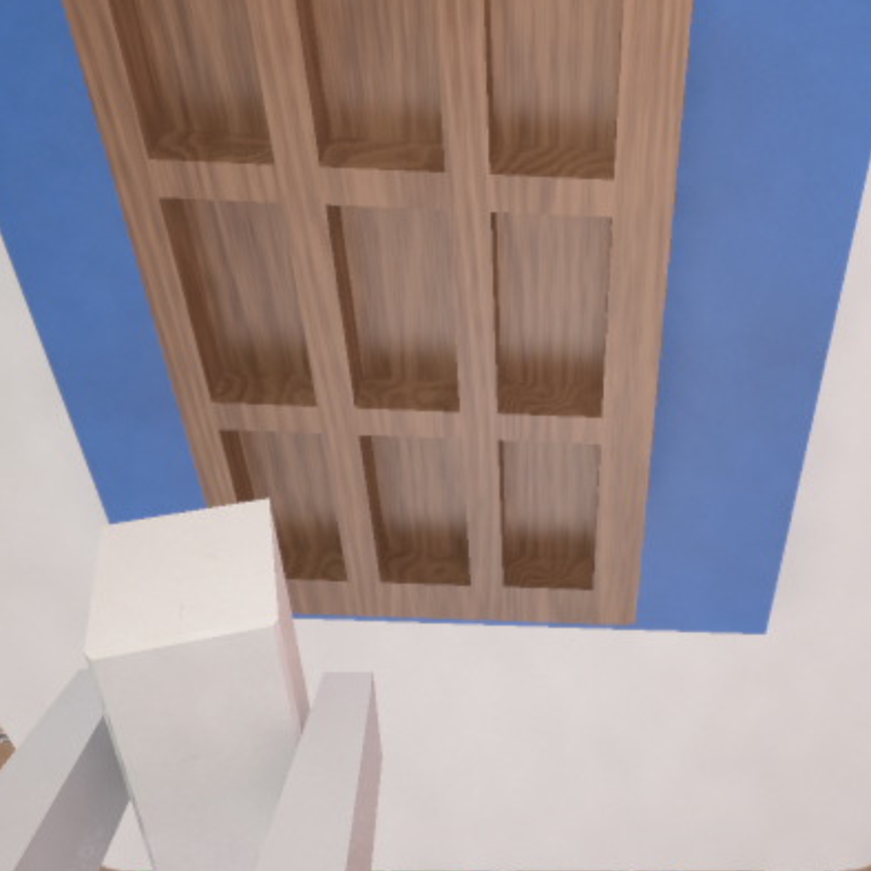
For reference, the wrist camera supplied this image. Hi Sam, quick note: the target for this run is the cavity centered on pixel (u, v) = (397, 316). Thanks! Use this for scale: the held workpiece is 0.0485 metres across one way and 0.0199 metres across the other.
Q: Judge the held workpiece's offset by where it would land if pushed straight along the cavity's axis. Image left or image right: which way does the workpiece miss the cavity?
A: Image left
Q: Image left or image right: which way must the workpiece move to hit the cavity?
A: Image right
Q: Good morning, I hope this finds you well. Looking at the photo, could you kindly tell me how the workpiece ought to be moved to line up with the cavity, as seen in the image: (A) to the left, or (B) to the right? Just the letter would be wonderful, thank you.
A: B
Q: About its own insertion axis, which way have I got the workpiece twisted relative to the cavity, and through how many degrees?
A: Counterclockwise, through 2 degrees.
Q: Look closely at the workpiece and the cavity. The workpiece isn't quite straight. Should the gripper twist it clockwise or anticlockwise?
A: clockwise
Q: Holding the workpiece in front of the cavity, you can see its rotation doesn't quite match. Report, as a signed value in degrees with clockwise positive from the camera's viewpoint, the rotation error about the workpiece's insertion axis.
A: -2 degrees
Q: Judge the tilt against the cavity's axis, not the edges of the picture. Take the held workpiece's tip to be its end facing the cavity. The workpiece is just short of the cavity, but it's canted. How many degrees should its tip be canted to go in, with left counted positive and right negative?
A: -11°
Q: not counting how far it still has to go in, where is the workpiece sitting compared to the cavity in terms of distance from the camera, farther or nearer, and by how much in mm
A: nearer, 10.6 mm
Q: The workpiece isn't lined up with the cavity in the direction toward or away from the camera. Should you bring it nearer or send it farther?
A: Farther
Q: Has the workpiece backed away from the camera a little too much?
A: No
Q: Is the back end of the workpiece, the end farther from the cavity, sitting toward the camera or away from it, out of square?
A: Toward the camera
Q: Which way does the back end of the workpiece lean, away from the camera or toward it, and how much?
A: Toward the camera, 19 degrees.
